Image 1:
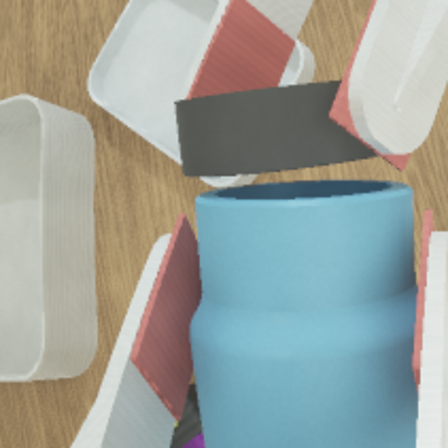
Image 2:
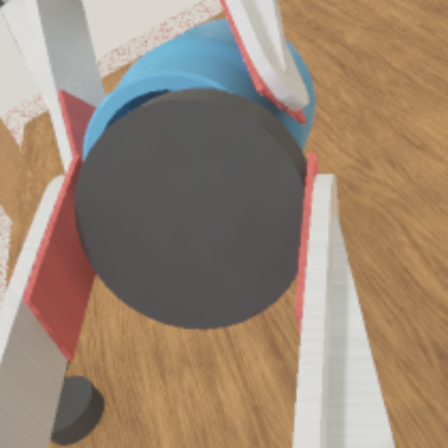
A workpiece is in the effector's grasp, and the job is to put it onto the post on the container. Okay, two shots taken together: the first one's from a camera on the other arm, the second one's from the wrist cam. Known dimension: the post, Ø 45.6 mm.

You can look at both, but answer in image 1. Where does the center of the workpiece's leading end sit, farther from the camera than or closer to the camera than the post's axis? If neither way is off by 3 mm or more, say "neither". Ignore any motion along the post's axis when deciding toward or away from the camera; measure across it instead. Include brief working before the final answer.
Image 1: leading end at (292, 160), post at (303, 189)
Image 2: leading end at (203, 198), post at (173, 169)
Let g be the gap along the axis, d the offset away from image 1's camera, and s the offset to the right in image 1
s ≈ -2.1 mm
In image 1 it looks 6.4 mm out along the axis: 1.0 g + 0.09 d = 6.4
In image 2 it looks 9.1 mm across the axis (right is positive): 1.0 d + 0.01 s = 9.1
Solving: g = 5.6 mm, d = 9.1 mm
Answer: Farther
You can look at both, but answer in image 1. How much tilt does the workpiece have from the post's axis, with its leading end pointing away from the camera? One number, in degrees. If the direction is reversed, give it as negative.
1
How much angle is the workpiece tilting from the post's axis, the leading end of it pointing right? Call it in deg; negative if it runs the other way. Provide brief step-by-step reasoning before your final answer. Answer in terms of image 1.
Leading end at (292, 160)
10 mm back along its center line: (287, 114)
If it were straight, that would be at (291, 114)
The difference has a component of 3.3 px left
At about 4.55 px/mm, that's 3.3 / 4.55 = 0.7 mm
Its tail end leans asin(0.7 / 10) = 4° that way, so its leading end points right
Answer: 4
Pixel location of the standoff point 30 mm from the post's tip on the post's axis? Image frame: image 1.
(299, 43)
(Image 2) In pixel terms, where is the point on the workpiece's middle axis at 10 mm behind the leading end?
(194, 211)
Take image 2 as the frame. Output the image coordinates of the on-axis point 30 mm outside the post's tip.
(131, 219)
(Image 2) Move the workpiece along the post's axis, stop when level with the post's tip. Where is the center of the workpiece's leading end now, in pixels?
(209, 189)
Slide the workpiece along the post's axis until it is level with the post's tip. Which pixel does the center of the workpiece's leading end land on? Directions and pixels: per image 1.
(293, 185)
